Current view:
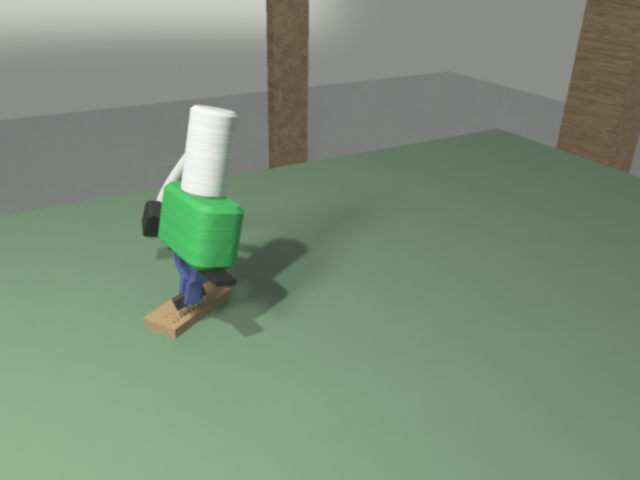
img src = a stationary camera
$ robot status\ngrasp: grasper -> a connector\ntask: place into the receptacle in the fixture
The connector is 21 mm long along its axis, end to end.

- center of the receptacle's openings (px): (183, 315)
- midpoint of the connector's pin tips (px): (193, 306)
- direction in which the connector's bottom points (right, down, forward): [0.18, 0.75, 0.64]
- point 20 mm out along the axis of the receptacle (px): (181, 297)
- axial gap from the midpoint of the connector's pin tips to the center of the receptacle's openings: 6.1 mm
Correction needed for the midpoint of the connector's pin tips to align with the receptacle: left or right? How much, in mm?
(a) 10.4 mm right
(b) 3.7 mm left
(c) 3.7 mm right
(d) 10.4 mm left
d
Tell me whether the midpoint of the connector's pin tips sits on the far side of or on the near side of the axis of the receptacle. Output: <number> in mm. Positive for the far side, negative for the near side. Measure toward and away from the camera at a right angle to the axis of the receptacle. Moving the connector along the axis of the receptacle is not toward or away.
3.8
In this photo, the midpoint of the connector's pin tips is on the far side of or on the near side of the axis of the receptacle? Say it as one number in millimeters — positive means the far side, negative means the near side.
3.8
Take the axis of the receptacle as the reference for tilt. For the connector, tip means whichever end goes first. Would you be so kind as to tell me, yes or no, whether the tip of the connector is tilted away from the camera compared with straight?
Yes
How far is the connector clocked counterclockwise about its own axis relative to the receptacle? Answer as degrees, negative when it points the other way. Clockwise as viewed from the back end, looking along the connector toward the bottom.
-27
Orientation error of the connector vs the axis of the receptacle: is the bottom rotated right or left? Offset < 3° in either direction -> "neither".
right
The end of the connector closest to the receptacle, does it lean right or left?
It leans right.
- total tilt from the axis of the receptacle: 18°
